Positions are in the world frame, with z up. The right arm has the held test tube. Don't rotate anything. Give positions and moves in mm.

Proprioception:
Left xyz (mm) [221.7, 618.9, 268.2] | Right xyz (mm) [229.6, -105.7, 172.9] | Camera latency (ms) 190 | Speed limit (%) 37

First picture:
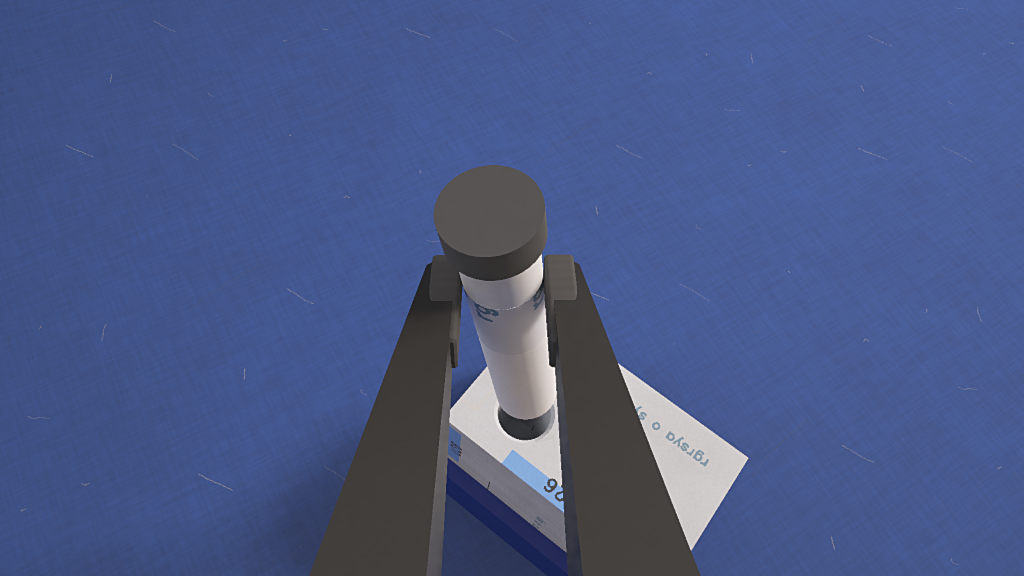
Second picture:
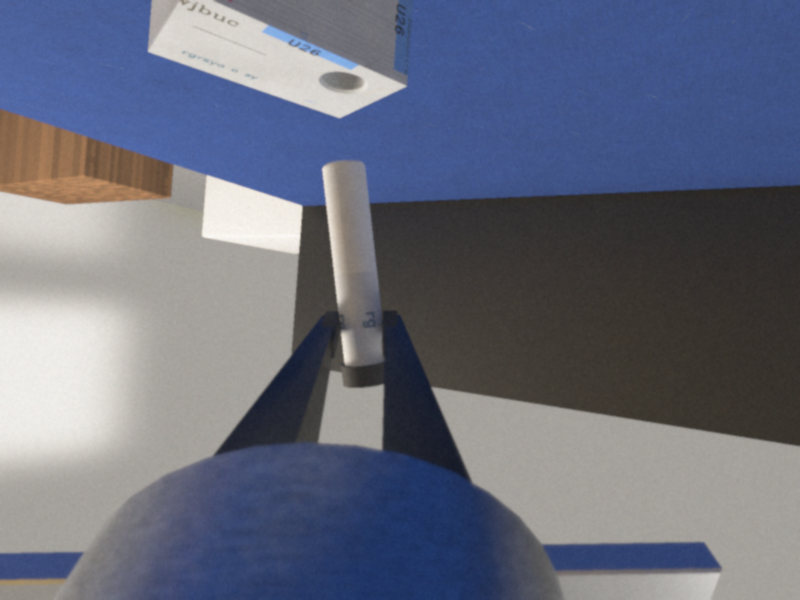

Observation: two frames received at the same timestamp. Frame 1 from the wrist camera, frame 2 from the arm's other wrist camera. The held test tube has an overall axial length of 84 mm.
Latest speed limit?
37%

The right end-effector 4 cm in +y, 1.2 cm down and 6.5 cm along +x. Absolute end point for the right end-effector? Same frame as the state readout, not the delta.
[294.6, -65.7, 160.9]
